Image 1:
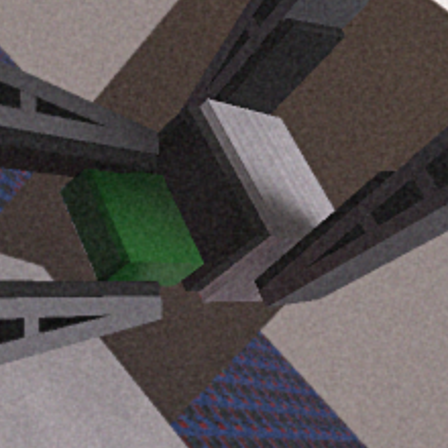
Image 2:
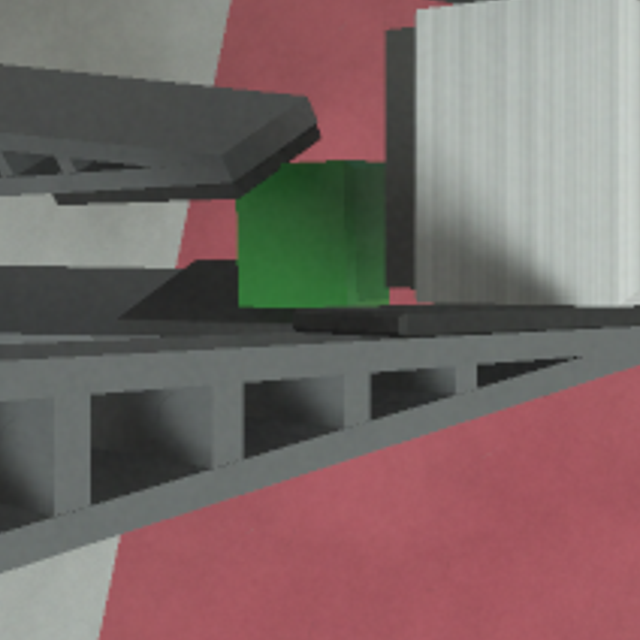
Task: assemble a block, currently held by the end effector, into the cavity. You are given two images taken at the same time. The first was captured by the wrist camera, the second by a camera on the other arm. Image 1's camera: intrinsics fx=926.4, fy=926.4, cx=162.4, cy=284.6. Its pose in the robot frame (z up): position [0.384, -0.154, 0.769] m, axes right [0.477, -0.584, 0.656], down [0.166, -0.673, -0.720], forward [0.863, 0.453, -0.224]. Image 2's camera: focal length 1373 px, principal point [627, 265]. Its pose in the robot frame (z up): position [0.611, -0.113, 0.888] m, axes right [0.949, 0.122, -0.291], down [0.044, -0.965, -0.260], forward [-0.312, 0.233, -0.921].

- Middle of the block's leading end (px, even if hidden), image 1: [171, 230]
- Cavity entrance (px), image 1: [186, 198]
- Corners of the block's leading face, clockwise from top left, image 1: [142, 201], [164, 182], [201, 261], [178, 279]
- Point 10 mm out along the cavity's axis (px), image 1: [152, 194]
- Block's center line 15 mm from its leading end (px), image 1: [114, 226]
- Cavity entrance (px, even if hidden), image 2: [438, 164]
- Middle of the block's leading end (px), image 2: [372, 234]
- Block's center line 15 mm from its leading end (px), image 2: [286, 235]
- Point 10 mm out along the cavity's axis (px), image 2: [377, 167]
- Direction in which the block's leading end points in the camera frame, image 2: [0.85, 0.00, -0.53]
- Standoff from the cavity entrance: 10.6 mm
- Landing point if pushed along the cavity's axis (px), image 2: [437, 232]
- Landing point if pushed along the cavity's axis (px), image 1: [206, 233]
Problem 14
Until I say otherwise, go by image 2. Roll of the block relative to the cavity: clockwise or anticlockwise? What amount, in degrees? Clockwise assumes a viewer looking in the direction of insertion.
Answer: Clockwise, 2 deg
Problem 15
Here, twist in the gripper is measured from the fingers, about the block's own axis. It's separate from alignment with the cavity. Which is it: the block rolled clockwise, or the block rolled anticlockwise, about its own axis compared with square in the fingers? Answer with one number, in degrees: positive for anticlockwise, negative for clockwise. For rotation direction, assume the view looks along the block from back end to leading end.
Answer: 29
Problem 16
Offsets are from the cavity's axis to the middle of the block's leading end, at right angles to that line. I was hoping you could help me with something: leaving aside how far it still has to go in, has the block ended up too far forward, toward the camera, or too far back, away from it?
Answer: forward
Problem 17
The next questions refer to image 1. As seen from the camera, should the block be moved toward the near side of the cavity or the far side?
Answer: far
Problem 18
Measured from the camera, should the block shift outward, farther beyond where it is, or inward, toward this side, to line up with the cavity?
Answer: Outward
